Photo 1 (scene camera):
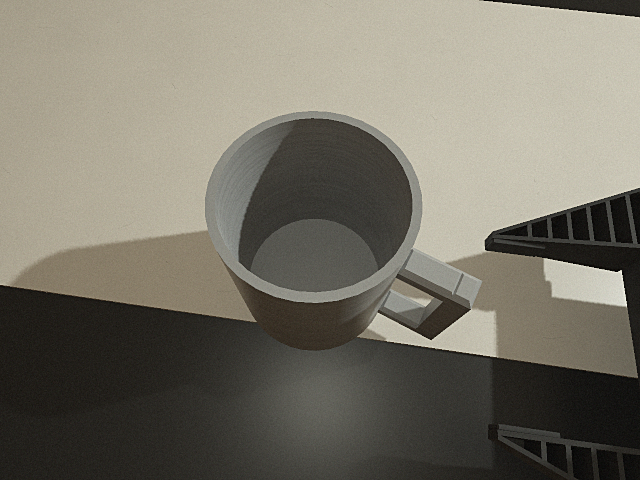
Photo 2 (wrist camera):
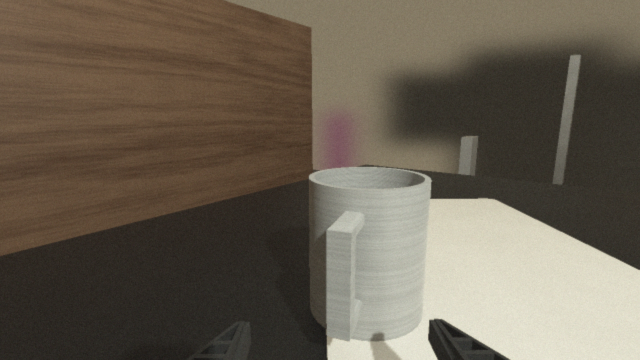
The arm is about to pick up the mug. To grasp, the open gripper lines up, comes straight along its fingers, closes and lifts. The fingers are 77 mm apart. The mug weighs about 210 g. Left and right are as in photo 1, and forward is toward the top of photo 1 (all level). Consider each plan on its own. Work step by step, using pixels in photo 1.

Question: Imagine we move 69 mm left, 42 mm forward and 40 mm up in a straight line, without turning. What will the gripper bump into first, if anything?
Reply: Path of the gripper's tip: [490, 327] to [332, 196]
Height above the table: 38 mm to 78 mm
After 80 mm, a finger hits the mug at [342, 313].
Answer: The mug

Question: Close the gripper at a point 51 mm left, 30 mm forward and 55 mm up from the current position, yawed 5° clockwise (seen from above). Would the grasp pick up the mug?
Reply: Open fingertips: [369, 312] and [405, 116]
Their height above the table: 94 mm
Way in: clear.
The fingers overlap it by 12 mm from their tips.
They meet a corner or a slope.
That's too steep for friction to hold.
Answer: No.

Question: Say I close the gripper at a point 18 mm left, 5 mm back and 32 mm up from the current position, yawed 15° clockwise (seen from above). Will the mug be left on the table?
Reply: Open fingertips: [446, 428] and [500, 232]
Their height above the table: 70 mm
Way in: clear.
Between the pads: nothing. They close 3 mm short of it.
Answer: Yes

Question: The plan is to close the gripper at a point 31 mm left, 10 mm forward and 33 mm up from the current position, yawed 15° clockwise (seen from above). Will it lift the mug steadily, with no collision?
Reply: Open fingertips: [403, 381] and [463, 197]
Their height above the table: 72 mm
Way in: clear.
The fingers overlap it by 15 mm from their tips.
Width at the pads: 12 mm
Once gripped, the pads press on it head-on.
Weight: about 210 g
Center of mass: [326, 258]
The pads can hold that.
Answer: Yes.

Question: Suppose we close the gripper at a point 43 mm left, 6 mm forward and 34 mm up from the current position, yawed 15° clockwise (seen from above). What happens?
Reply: Open fingertips: [367, 393] and [433, 205]
Their height above the table: 72 mm
Way in: clear.
The fingers overlap it by 25 mm from their tips.
Width at the pads: 16 mm
Once gripped, the pads press on it head-on.
Weight: about 210 g
Center of mass: [326, 258]
The pads can hold that.
Answer: It's held firmly, and lifts cleanly.

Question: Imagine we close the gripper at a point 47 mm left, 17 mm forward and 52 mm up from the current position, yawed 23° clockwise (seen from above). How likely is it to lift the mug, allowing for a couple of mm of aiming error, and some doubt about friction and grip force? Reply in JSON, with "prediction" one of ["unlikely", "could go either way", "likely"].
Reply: Open fingertips: [344, 344] and [449, 163]
Their height above the table: 90 mm
Way in: clear.
The fingers overlap it by 3 mm from their tips.
They meet a corner or a slope.
That's too steep for friction to hold.
Answer: {"prediction": "unlikely"}

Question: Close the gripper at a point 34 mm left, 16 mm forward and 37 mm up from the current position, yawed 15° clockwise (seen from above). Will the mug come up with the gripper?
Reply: Open fingertips: [395, 360] and [457, 178]
Their height above the table: 75 mm
Way in: clear.
The fingers overlap it by 20 mm from their tips.
Width at the pads: 12 mm
Once gripped, the pads press on it head-on.
Weight: about 210 g
Center of mass: [326, 258]
The pads can hold that.
Answer: Yes.

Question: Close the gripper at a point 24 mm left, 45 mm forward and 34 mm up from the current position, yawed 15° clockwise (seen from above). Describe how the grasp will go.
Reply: Open fingertips: [415, 280] and [468, 125]
Their height above the table: 72 mm
Way in: a finger hits the mug at [474, 300].
Answer: A finger hits the mug on the way in.
